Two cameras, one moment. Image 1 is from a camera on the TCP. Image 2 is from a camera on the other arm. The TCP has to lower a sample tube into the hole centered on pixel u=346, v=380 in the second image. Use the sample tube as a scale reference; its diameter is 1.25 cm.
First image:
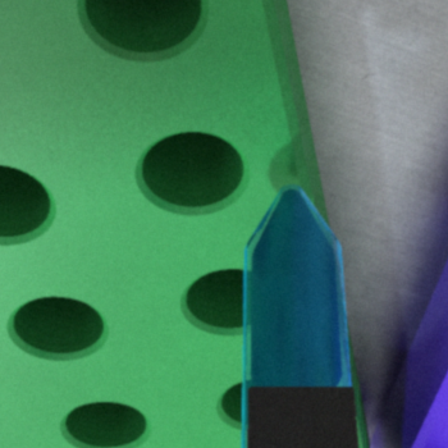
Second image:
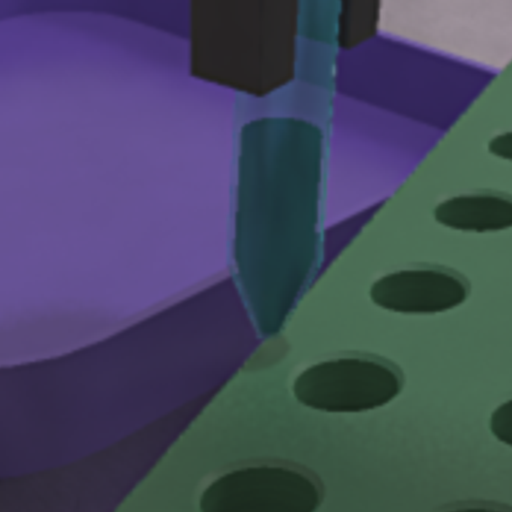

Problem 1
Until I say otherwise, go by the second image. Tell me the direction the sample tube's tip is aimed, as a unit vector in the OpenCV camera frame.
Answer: [-0.12, 0.94, 0.32]

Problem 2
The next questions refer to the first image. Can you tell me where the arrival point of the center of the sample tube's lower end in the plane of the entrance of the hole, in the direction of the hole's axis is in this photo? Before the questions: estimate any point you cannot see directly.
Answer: (290, 180)

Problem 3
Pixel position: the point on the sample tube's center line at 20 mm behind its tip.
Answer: (294, 307)

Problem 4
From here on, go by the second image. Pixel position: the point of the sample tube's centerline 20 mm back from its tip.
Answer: (277, 201)

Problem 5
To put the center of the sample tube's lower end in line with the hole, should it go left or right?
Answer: Right

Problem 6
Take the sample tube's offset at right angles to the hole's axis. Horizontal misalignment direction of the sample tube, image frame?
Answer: left

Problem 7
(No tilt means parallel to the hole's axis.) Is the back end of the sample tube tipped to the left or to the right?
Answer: right

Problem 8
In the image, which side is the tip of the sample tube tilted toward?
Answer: Left

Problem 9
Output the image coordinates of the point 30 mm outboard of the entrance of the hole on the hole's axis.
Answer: (349, 175)

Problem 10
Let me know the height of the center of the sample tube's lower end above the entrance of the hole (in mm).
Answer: 2.3

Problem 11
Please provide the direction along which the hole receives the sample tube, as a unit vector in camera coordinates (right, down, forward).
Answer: [-0.07, 0.94, 0.33]

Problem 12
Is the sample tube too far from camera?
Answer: Yes

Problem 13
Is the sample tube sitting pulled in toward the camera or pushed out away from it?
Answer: Pushed out away from the camera, 8.6 mm.

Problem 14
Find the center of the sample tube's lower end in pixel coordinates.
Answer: (269, 334)

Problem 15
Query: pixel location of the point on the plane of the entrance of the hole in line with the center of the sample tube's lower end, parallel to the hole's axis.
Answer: (269, 349)

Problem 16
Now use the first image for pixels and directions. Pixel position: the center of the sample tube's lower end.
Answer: (291, 192)

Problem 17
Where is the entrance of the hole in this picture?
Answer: (192, 174)

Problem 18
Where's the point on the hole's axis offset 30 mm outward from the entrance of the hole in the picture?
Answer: (193, 351)

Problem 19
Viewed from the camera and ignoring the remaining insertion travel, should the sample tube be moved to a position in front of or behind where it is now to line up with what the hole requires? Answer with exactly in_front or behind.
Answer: in_front

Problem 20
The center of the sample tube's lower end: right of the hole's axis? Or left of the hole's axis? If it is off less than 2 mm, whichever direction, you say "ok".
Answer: Right

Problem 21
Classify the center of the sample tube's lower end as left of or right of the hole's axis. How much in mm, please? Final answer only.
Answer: 13.2 mm right
